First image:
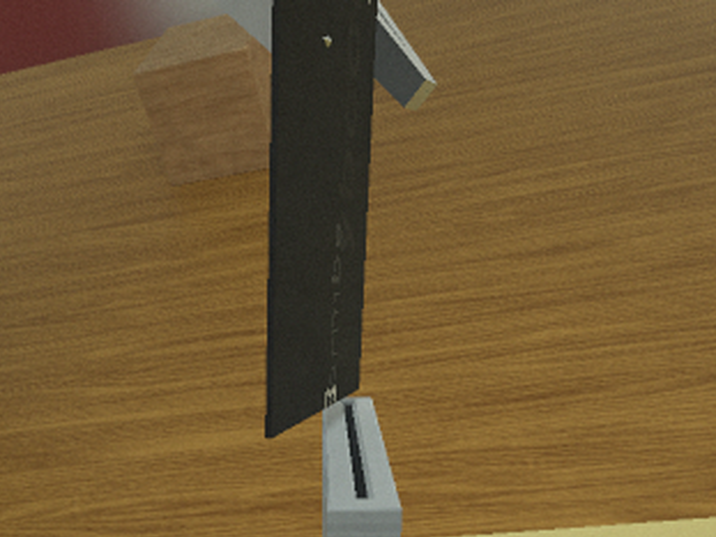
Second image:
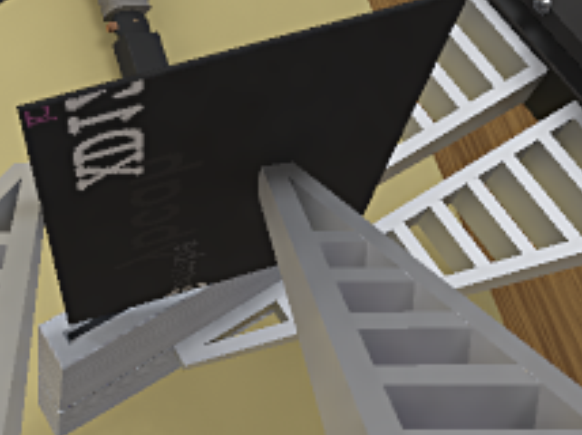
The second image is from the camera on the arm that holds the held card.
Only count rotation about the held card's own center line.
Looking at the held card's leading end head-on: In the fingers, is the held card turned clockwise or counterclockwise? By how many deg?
Clockwise, 16°

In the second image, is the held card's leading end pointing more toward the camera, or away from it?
Away

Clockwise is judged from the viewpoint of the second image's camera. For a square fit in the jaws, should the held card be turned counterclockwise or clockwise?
Clockwise

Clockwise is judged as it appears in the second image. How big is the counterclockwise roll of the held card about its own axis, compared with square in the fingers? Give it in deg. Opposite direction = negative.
16

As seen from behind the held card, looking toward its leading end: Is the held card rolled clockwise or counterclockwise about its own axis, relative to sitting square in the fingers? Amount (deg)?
Counterclockwise, 16°
